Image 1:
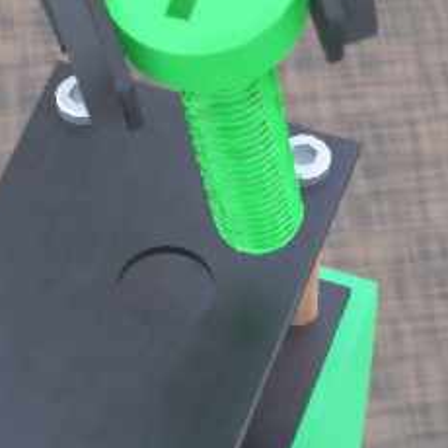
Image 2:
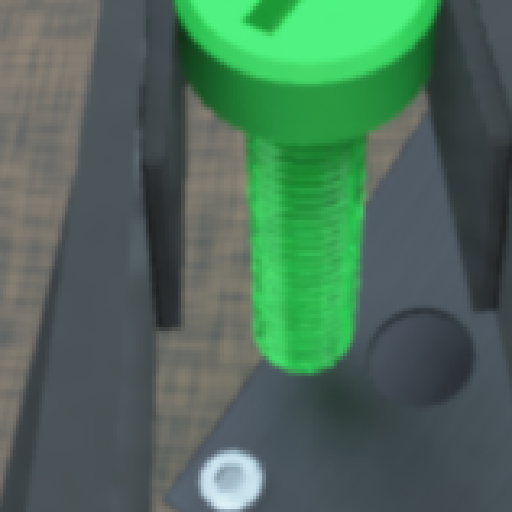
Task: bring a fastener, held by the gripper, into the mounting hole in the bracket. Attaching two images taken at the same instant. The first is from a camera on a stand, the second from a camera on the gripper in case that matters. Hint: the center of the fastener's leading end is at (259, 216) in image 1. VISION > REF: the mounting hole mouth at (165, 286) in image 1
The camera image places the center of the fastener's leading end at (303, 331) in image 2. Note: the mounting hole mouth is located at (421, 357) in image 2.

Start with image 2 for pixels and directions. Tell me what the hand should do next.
Tilt the fastener's rear end 9.5° to the left and 4.6° toward the viewer, pivoting on its leading end. Shift the fastener 11 mm to the right and 2 mm toward the viewer. Then slide it straight in.
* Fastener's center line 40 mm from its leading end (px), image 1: (215, 31)
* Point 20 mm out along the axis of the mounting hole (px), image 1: (160, 184)
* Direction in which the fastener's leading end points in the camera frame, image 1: [0.14, 0.38, 0.92]
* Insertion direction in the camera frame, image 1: [0.03, 0.51, 0.86]
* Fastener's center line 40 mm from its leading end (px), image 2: (306, 83)
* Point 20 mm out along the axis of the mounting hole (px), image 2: (407, 283)
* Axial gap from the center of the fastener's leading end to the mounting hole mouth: 10 mm
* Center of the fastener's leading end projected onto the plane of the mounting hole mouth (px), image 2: (316, 365)
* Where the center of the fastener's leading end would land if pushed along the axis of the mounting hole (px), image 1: (258, 266)
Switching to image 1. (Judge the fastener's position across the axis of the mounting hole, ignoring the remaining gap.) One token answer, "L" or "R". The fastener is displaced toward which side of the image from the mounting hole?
R
